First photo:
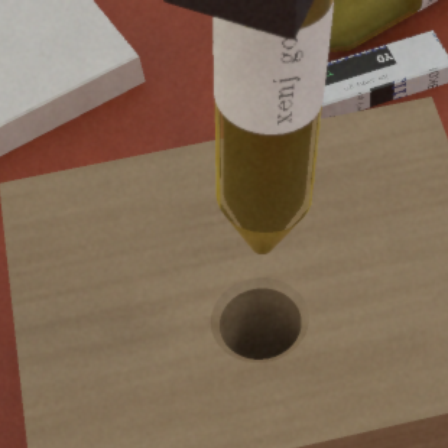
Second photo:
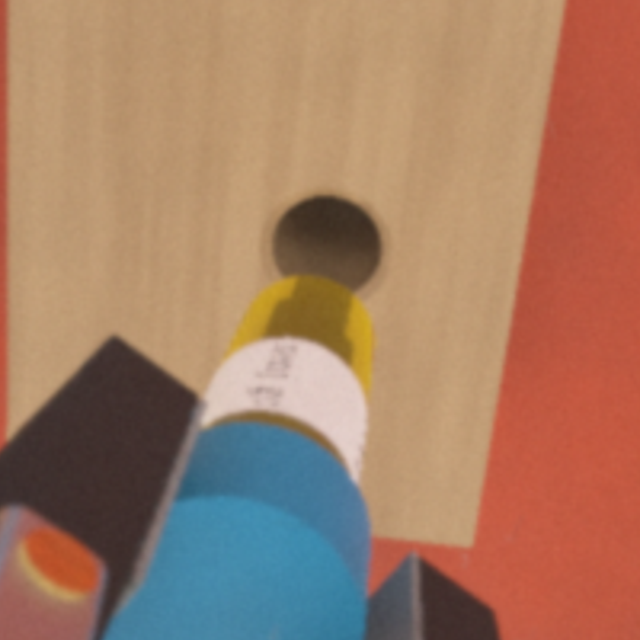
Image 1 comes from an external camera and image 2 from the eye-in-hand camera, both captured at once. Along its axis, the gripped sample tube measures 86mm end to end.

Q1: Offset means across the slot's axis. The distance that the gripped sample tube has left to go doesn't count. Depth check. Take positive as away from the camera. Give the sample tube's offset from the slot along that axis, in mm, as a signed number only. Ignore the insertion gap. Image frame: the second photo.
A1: -2.7
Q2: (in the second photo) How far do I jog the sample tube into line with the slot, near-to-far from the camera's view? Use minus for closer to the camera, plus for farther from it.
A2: +2.7 mm
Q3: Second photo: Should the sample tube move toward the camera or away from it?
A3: away
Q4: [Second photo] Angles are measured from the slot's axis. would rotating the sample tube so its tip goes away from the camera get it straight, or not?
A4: no
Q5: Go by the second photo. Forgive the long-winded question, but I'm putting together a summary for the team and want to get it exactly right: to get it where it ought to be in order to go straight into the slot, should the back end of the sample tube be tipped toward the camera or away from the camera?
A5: Away
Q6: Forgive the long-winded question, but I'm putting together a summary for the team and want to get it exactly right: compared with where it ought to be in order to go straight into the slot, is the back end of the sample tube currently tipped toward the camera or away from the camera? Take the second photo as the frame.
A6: Toward
